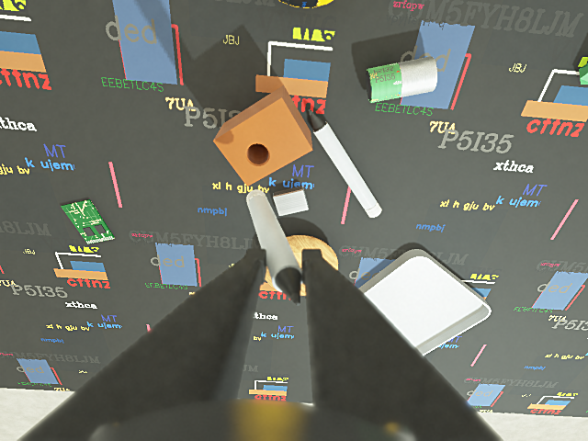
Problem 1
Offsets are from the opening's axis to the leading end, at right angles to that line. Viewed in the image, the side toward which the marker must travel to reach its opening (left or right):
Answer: Left

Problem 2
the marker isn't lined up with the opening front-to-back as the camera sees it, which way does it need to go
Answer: forward, toward the camera

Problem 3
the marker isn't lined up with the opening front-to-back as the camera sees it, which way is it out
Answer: back, away from the camera

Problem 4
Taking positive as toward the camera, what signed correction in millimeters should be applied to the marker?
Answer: +18.6 mm

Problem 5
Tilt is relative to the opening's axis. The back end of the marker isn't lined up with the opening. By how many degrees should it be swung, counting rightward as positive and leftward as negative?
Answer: -11°

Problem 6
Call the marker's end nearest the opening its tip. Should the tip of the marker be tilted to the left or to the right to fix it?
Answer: The tip should be tilted to the right.

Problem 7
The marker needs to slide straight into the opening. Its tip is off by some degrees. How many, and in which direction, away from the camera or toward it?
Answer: 12 degrees, away from the camera.
